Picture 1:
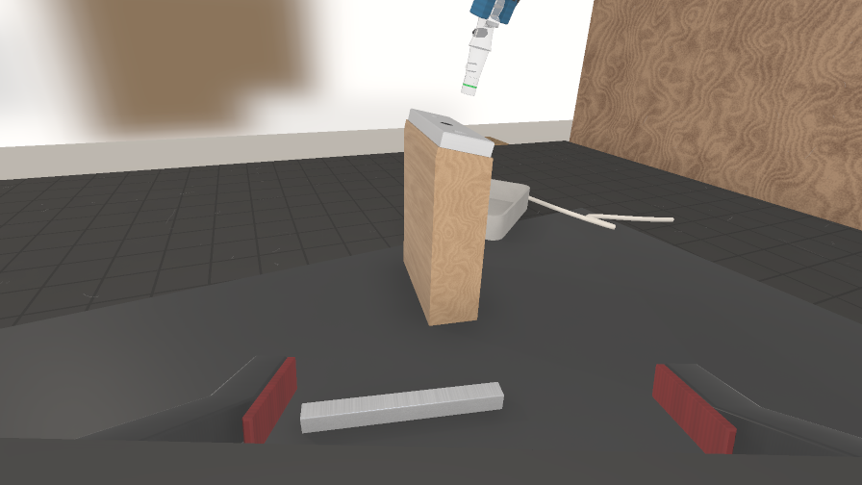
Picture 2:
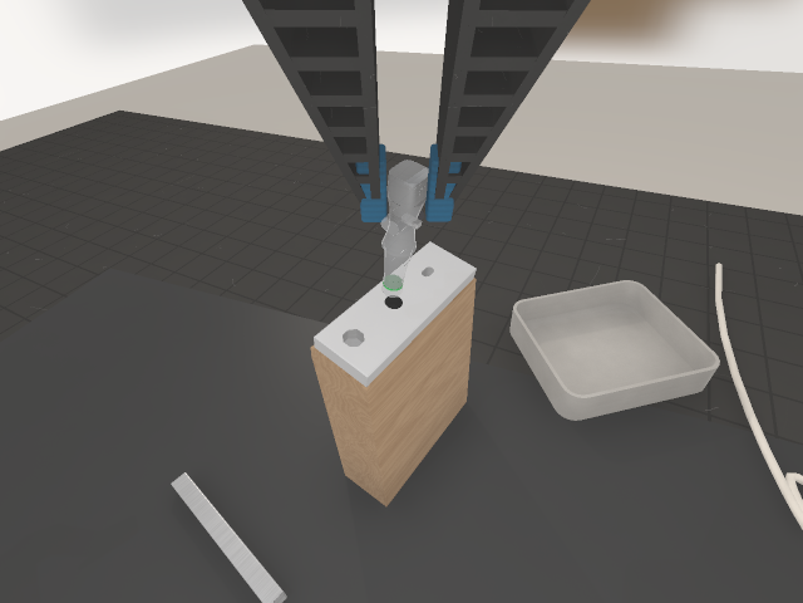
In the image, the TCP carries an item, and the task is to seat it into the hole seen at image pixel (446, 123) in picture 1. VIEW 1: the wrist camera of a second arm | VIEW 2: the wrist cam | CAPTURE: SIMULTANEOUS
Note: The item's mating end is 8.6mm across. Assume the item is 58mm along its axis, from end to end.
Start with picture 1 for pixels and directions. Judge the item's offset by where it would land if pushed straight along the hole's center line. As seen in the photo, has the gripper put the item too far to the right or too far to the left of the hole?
It has put it too far to the right.
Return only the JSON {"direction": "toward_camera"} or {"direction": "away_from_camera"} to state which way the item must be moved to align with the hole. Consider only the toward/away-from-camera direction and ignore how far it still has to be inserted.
{"direction": "away_from_camera"}
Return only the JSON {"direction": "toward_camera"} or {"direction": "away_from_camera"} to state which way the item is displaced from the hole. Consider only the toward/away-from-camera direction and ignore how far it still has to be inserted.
{"direction": "toward_camera"}
